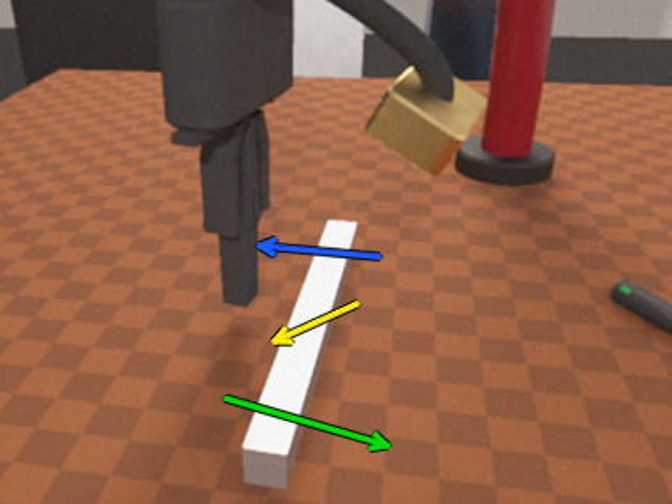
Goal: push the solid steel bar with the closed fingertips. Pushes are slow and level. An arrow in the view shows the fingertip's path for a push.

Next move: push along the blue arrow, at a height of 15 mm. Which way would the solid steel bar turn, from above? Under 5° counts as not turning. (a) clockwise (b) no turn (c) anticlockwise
c
